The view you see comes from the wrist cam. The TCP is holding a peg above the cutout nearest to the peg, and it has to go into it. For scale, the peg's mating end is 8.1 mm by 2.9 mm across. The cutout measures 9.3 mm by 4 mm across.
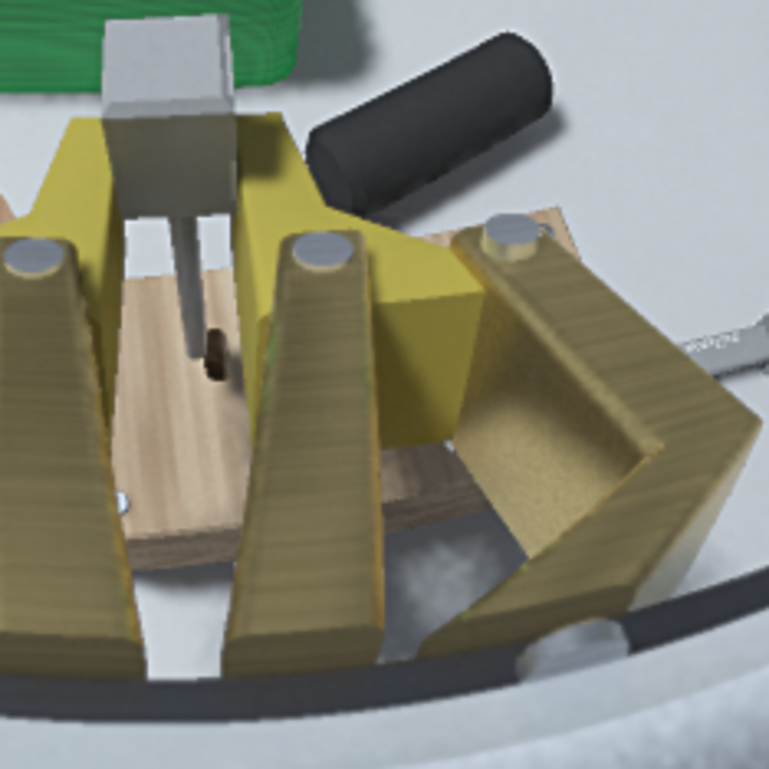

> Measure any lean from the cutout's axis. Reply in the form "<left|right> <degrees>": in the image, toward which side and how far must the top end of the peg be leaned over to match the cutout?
right 2

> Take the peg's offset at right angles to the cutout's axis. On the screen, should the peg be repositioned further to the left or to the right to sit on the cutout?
It should be repositioned further to the right.

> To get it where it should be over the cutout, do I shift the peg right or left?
right

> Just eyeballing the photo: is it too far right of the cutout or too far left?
It's too far left.

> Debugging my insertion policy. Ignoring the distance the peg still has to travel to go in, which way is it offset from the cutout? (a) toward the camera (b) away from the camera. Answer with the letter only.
a

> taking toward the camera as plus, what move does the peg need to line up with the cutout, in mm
-2 mm
